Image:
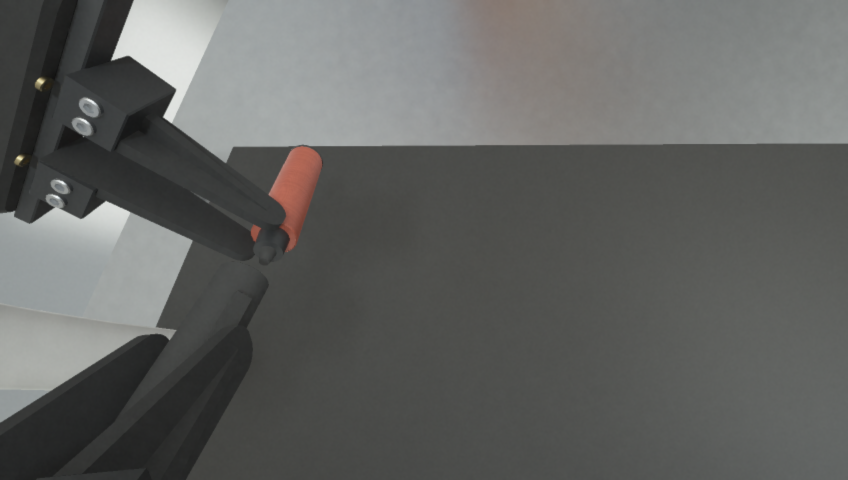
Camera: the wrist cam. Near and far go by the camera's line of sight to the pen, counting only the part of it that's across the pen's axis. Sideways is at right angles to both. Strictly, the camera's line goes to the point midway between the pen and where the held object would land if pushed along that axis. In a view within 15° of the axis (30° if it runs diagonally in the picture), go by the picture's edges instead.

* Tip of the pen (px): [264, 262]
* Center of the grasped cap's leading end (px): [244, 276]
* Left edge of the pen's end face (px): [259, 260]
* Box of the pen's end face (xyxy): [258, 258, 269, 265]
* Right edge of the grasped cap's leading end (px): [268, 286]
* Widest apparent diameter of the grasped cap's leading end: 53 px
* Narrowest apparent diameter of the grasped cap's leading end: 25 px
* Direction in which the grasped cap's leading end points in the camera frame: [0.12, -0.72, 0.69]
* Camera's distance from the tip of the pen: 16.0 cm
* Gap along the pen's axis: 15.3 mm
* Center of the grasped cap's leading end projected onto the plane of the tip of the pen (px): [257, 249]

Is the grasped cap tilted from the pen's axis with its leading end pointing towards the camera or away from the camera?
Towards

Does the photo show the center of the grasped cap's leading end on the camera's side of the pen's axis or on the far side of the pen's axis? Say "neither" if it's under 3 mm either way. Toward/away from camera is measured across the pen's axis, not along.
Camera's side

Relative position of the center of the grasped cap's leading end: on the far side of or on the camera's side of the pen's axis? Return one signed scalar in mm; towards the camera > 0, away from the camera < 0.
5.9

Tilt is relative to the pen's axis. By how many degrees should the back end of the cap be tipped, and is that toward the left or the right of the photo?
5.8°, toward the right.

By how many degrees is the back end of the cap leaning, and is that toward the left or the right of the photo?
5.8°, toward the left.
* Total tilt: 11.7°
